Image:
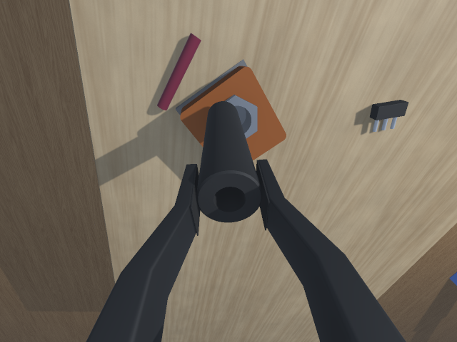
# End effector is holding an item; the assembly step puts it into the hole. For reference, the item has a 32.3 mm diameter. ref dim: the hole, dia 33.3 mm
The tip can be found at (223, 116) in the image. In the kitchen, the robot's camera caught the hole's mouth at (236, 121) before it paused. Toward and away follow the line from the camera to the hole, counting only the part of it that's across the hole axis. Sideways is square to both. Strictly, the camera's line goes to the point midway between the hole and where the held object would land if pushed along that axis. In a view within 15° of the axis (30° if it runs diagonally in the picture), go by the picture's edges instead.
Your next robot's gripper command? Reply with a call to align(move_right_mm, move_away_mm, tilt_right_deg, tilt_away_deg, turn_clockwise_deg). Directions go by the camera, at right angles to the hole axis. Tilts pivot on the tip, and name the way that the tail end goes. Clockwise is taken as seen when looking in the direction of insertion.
align(9.7, 13.0, 6, 1, 0)
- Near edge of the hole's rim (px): (228, 108)
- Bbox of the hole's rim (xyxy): [221, 105, 251, 136]
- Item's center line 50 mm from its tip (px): (224, 134)
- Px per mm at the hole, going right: 0.9
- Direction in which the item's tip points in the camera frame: [-0.06, -0.51, 0.86]

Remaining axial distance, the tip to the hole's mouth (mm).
Unclear from this far: probably 0 to 8 mm. A closer look would help.
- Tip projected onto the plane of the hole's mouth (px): (222, 116)
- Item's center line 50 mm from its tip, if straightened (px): (230, 131)
